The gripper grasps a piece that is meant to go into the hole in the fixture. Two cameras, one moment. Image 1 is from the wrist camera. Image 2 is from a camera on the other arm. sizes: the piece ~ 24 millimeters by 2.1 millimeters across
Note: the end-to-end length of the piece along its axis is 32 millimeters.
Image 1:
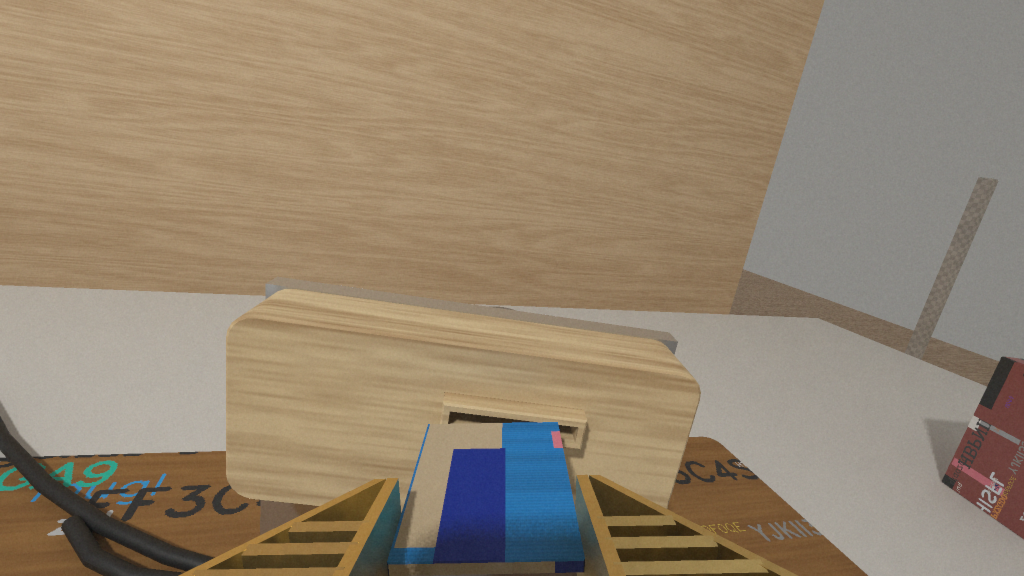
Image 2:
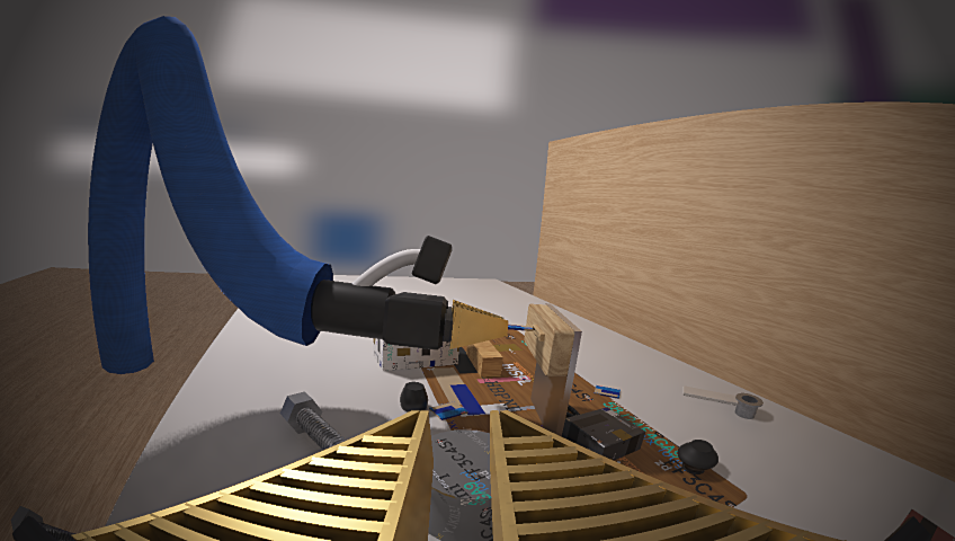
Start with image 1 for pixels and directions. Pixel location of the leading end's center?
(493,427)
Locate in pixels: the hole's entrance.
(513,427)
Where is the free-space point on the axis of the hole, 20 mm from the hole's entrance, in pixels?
(518,499)
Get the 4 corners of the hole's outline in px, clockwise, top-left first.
(449,411), (578,427), (575,443), (447,427)
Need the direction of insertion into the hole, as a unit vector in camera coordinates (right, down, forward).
[-0.04, -0.28, 0.96]
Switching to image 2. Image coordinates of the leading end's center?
(530,328)
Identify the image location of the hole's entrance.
(535,332)
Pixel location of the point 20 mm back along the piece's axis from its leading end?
(509,326)
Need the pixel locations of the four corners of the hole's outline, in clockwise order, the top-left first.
(532,326), (539,335), (538,339), (532,330)
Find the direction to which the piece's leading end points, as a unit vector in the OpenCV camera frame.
[0.99, 0.11, 0.07]
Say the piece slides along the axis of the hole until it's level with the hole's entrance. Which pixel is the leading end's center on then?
(535,328)
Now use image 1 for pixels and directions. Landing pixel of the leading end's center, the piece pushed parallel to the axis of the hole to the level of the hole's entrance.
(493,415)
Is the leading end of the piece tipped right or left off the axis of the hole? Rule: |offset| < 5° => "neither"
neither
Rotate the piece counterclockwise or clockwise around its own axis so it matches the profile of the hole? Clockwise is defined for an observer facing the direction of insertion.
clockwise
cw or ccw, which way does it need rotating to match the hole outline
cw
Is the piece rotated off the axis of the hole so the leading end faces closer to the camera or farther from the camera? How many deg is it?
farther, 2°
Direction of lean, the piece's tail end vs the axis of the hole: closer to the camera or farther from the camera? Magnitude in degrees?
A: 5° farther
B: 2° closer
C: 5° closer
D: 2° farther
B
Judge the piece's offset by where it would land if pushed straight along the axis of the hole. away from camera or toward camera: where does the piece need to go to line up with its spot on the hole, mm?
away from camera, 3 mm
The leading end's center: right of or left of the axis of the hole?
left
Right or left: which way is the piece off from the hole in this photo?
It's off to the left.
